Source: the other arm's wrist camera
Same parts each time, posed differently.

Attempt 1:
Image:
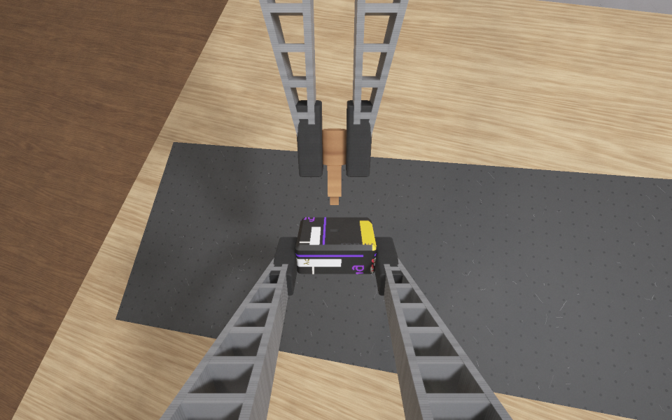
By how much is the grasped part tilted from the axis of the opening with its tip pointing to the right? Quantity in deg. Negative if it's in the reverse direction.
0

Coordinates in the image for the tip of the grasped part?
(334, 204)

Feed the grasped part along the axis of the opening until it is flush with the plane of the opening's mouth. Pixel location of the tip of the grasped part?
(334, 230)

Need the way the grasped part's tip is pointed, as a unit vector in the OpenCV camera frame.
[0.00, 0.87, 0.49]

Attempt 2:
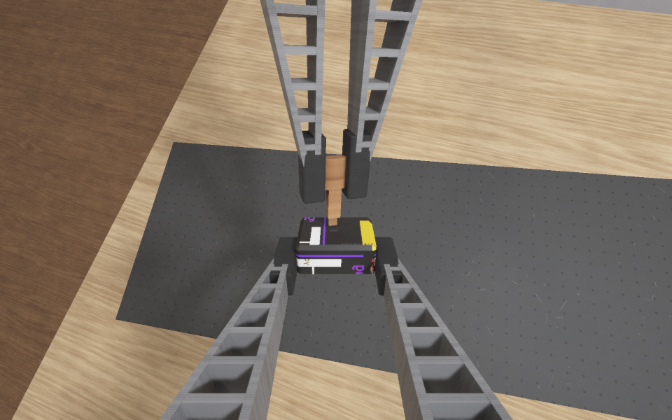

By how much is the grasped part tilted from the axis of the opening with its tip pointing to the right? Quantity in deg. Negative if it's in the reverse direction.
-2

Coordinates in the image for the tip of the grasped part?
(332, 224)

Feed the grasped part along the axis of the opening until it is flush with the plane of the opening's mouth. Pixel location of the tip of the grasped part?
(332, 228)

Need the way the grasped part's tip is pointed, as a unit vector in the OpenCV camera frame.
[-0.04, 0.87, 0.49]

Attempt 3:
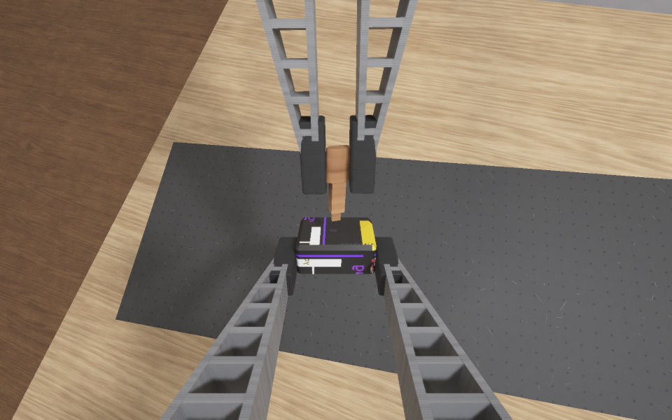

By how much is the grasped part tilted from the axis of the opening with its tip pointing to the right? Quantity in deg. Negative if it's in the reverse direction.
-2

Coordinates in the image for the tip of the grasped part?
(335, 219)

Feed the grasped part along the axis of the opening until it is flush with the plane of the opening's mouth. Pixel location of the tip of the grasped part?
(335, 238)

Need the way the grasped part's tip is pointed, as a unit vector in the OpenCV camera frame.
[-0.03, 0.84, 0.54]

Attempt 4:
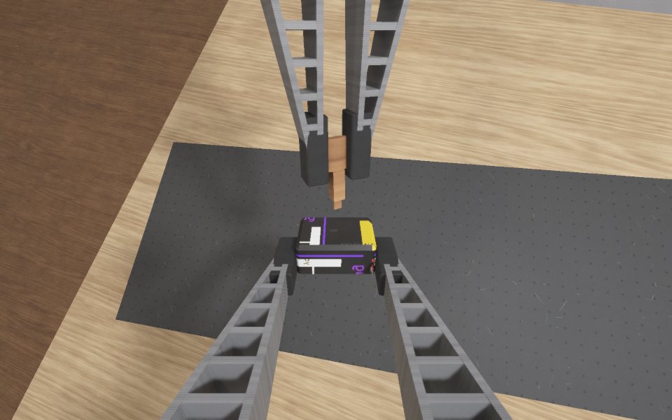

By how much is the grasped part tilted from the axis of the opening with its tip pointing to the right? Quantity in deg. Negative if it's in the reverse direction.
1

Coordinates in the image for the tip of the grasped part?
(337, 208)

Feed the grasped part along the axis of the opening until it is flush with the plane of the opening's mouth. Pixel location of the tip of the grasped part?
(337, 225)

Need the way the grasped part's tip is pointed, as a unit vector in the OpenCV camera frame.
[0.02, 0.88, 0.48]

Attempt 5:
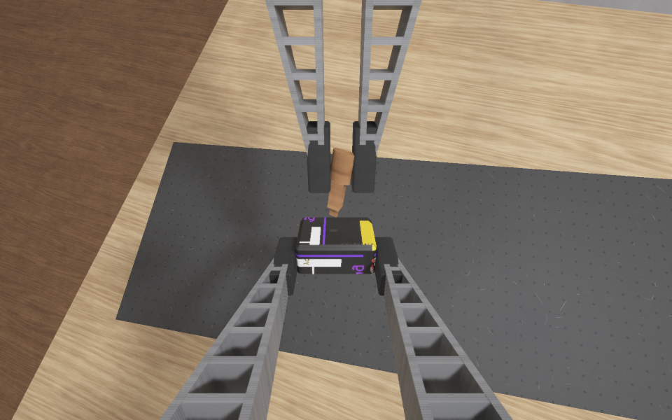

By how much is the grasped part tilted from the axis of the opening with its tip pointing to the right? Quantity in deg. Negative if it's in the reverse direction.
-8

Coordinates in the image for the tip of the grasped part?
(333, 215)

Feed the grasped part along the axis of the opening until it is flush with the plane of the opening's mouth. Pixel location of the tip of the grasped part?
(333, 224)

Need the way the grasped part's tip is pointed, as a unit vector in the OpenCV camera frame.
[-0.14, 0.80, 0.59]

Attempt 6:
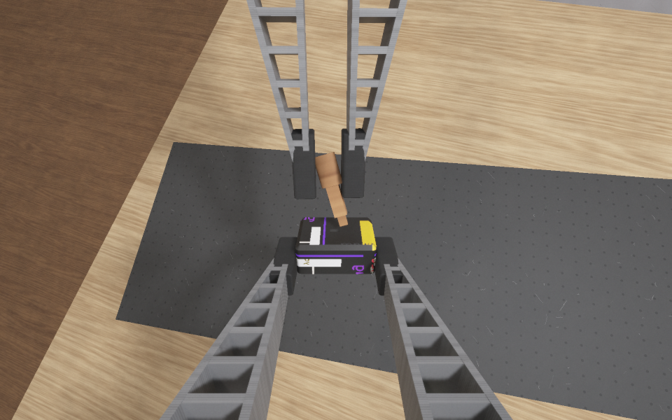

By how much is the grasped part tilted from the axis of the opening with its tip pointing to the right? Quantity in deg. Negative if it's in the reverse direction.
16

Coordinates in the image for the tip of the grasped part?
(344, 225)

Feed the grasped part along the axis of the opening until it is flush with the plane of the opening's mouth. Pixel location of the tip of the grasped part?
(343, 231)

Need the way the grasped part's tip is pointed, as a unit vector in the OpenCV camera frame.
[0.28, 0.94, 0.21]

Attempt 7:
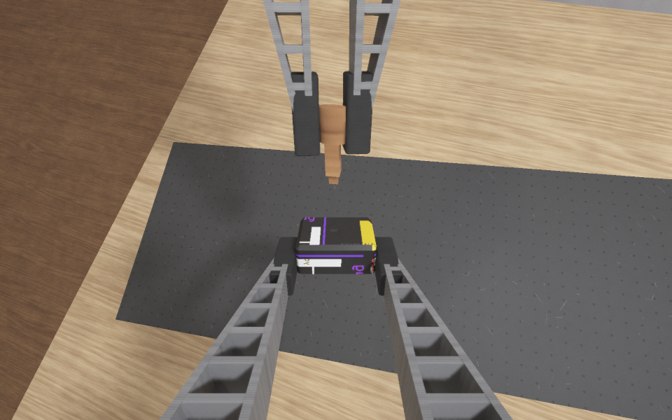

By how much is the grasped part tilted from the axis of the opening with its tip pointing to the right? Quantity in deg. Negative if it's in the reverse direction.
1

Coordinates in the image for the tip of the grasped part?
(333, 183)

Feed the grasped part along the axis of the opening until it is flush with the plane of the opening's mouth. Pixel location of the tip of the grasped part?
(333, 231)

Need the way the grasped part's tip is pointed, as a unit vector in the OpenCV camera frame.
[0.01, 0.76, 0.65]

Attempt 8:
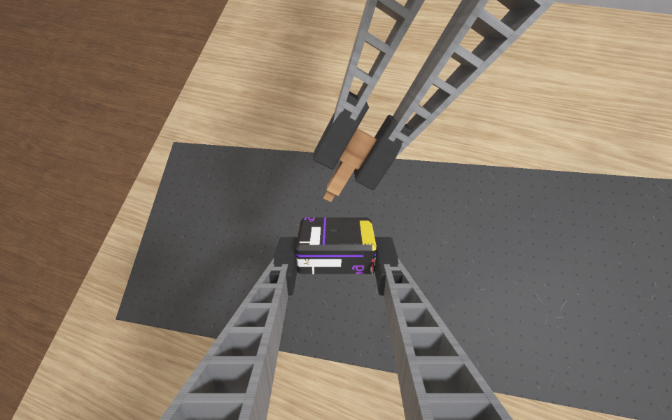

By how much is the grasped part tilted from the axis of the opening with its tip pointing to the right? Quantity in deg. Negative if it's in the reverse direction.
-28

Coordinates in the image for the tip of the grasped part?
(327, 199)

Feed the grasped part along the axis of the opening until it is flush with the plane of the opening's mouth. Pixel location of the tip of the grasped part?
(327, 230)

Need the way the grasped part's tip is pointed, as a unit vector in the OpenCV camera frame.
[-0.48, 0.76, 0.44]
